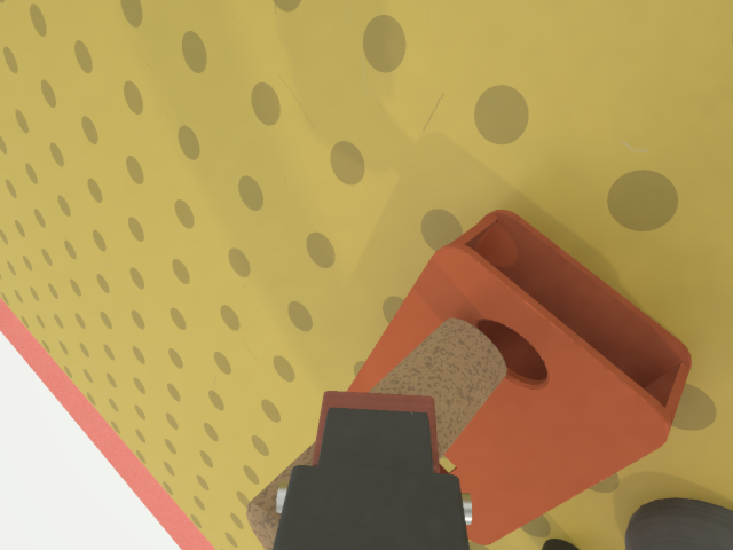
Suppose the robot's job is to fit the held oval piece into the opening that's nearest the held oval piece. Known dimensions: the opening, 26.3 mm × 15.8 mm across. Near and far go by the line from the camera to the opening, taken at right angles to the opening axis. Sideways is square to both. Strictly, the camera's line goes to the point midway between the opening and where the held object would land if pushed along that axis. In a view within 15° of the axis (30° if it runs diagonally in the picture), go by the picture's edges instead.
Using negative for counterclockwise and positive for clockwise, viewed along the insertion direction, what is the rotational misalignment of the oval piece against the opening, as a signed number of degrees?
+4°
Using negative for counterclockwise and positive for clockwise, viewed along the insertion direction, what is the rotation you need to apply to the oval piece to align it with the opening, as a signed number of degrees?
-4°
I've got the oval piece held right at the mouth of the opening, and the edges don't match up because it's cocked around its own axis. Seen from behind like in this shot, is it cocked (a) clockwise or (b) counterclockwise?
a
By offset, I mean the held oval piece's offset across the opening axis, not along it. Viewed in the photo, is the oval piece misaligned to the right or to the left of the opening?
Left
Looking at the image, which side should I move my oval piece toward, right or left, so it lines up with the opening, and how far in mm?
Right, 8.7 mm
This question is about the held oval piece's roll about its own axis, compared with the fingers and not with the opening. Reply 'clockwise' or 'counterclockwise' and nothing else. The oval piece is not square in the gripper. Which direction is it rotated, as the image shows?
clockwise
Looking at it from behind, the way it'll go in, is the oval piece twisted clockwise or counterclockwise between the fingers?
clockwise
